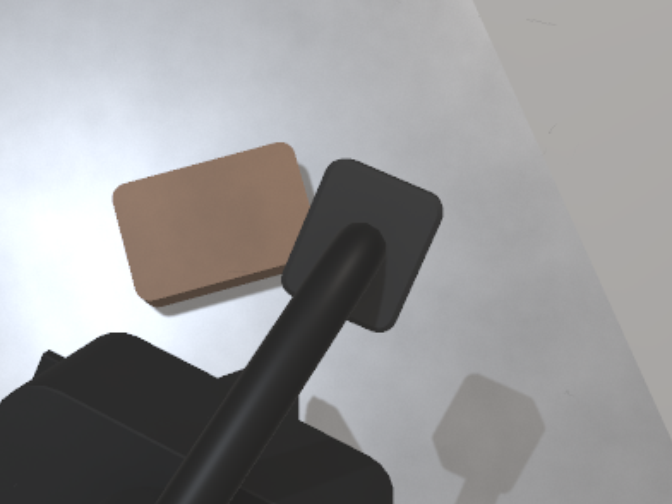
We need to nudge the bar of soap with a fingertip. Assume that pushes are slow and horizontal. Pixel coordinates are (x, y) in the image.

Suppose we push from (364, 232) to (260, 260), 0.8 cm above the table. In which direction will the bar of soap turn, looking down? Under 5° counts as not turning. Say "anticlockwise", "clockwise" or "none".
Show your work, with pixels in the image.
In the image, it goes mostly left.
The center of mass is at (217, 226).
The push's line passes below the center of mass.
Pushing left, below the center of mass, turns it clockwise.
Answer: clockwise
